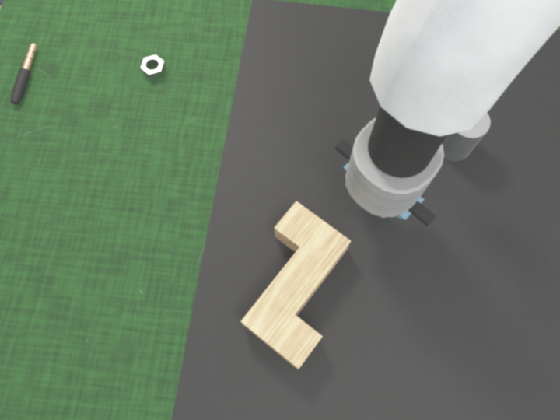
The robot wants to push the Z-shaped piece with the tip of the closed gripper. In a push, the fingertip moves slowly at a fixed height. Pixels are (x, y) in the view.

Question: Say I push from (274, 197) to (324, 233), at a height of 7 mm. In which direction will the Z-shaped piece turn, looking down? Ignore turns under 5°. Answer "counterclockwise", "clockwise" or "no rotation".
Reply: clockwise
